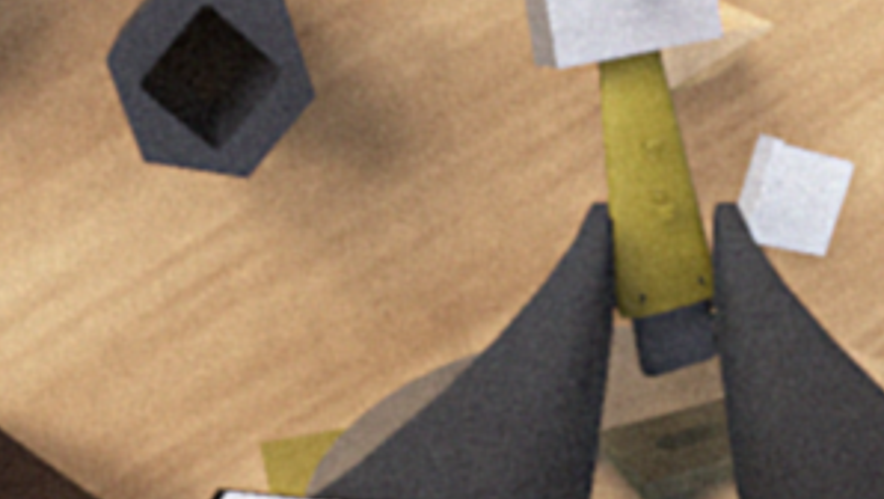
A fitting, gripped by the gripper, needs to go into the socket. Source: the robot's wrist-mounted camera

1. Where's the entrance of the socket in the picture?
[694, 435]

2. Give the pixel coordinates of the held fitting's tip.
[680, 363]

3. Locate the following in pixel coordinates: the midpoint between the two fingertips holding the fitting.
[664, 252]

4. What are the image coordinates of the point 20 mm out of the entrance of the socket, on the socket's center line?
[696, 302]

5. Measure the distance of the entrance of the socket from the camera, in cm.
13.4 cm

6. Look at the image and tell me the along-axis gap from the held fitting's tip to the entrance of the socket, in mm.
10.0 mm

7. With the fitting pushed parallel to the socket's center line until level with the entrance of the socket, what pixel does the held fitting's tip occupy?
[679, 427]

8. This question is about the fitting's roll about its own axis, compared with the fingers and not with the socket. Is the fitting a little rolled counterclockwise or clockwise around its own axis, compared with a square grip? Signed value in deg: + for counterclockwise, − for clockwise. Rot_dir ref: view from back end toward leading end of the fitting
23

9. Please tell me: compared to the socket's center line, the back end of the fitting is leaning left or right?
left

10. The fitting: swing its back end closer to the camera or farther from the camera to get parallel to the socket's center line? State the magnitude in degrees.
closer, 5°

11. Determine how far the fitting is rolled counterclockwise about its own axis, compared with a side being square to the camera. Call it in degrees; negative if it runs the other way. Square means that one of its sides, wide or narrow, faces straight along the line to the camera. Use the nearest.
20

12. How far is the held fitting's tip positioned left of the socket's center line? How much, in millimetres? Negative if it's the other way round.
2.0

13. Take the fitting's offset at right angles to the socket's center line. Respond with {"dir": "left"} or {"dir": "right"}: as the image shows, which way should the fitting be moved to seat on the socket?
{"dir": "right"}
